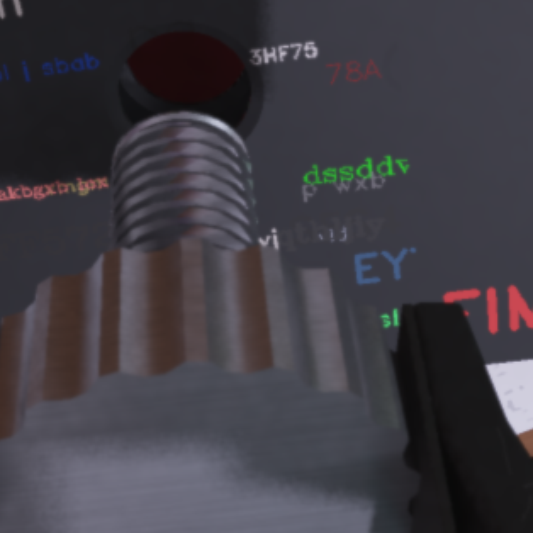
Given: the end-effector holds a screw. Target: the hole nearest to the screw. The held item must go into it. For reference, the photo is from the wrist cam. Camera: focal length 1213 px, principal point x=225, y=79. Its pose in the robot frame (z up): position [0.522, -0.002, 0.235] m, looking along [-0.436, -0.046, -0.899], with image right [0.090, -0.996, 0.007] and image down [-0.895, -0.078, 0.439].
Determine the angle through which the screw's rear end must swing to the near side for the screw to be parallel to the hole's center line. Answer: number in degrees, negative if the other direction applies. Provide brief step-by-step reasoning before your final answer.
If it were straight, the screw would be seen about 30° from end-on
It's seen about 41° from end-on
Its rear end leans 41 - 30 = 11° to the far side, so its leading end points to the near side
Final answer: 11
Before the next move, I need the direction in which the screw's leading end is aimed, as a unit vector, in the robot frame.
[0.18, 0.07, -0.98]
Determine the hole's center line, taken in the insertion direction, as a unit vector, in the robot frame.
[0.00, 0.00, -1.00]
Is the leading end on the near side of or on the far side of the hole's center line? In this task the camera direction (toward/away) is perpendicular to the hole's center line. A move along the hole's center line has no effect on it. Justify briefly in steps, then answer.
Leading end at x=180, y=161, hole at x=184, y=95
Gap along the axis ≈ 18.4 mm
Pushed straight in, it lands at x=183, y=102
Its miss has a component of 6.8 px to the far side
Scale that way ≈ 5.75 px/mm
Offset = 6.8 / 5.75 = 1.2 mm
Final answer: far side
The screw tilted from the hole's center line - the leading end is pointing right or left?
left
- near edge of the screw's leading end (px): x=184, y=111
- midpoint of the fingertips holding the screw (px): x=194, y=356
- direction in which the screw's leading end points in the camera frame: [-0.06, -0.60, 0.80]
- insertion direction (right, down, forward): [-0.01, -0.44, 0.90]
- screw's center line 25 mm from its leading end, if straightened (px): x=175, y=262
